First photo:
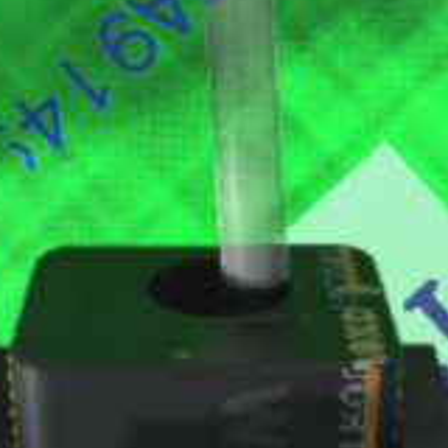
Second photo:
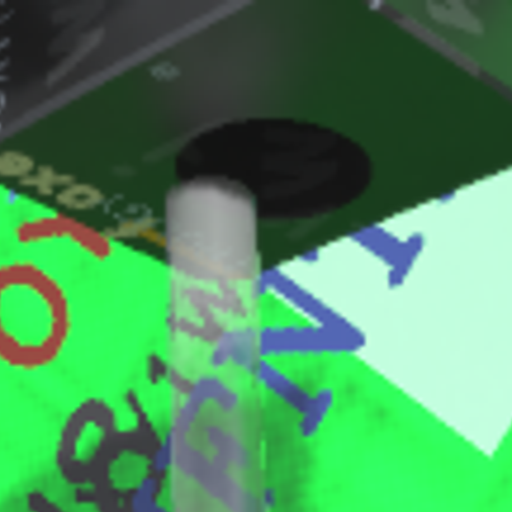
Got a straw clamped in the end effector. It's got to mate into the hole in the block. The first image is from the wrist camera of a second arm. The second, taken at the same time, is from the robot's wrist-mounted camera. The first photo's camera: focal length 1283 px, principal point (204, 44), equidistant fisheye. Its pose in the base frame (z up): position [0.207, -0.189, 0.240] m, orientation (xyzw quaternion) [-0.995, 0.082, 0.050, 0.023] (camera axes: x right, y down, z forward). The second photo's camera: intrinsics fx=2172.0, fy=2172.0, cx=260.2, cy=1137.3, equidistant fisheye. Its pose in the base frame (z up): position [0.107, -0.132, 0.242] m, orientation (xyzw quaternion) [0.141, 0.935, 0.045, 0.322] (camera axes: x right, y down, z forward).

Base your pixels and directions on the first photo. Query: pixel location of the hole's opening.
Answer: (219, 286)
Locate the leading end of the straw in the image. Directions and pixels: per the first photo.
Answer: (255, 274)
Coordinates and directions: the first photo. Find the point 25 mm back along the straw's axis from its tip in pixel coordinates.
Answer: (242, 55)
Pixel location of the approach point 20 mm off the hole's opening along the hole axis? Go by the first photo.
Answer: (219, 118)
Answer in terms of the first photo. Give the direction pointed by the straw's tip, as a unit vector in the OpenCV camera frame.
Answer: [0.07, 0.97, 0.23]
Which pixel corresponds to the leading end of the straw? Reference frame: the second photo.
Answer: (210, 201)
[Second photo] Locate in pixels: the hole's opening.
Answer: (273, 170)
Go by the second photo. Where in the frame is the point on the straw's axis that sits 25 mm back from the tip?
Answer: (218, 466)
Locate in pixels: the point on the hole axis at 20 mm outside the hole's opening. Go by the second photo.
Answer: (268, 381)
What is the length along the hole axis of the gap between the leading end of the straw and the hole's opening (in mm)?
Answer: 2.9 mm
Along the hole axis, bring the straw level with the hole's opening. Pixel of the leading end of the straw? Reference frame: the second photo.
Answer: (211, 172)
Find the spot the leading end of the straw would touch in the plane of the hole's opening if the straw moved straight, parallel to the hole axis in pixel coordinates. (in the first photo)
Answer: (255, 298)
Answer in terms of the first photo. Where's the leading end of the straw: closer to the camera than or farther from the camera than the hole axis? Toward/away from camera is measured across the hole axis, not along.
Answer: closer
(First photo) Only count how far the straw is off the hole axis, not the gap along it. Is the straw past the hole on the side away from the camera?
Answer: No
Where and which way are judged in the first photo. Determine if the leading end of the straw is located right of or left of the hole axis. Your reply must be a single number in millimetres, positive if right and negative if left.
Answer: 4.1
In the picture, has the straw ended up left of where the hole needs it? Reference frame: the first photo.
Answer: No
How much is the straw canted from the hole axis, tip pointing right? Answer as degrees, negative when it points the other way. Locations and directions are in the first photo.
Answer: 3.8
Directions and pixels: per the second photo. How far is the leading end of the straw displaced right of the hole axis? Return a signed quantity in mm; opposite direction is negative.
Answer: -5.1
